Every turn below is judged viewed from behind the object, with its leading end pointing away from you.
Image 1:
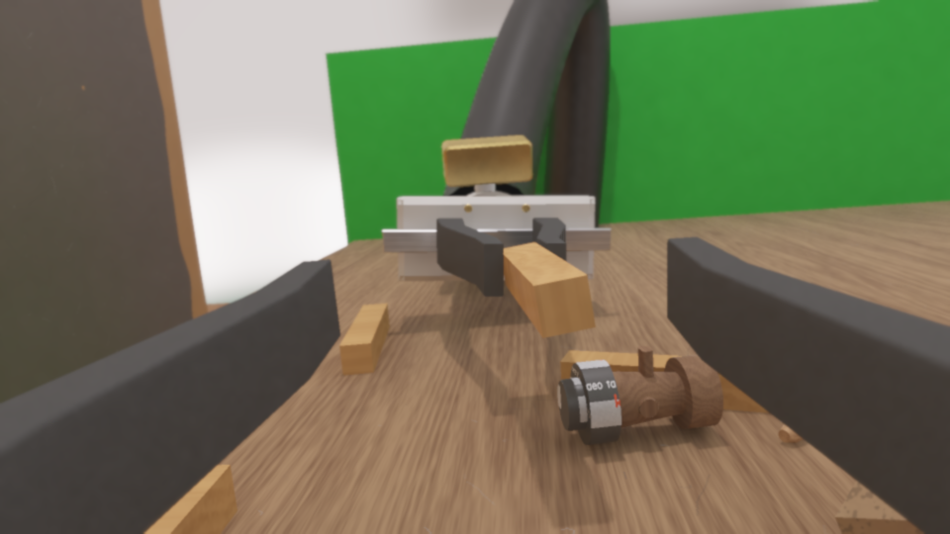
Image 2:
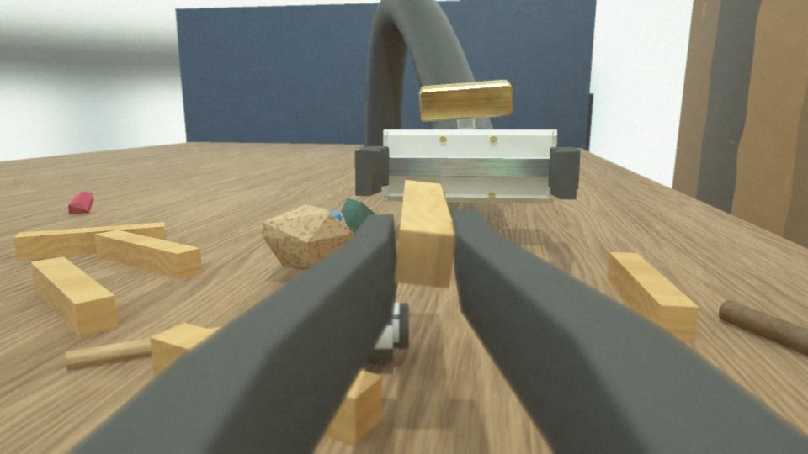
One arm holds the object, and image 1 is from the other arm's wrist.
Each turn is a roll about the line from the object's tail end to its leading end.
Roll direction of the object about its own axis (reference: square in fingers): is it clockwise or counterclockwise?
clockwise
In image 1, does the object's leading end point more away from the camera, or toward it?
toward
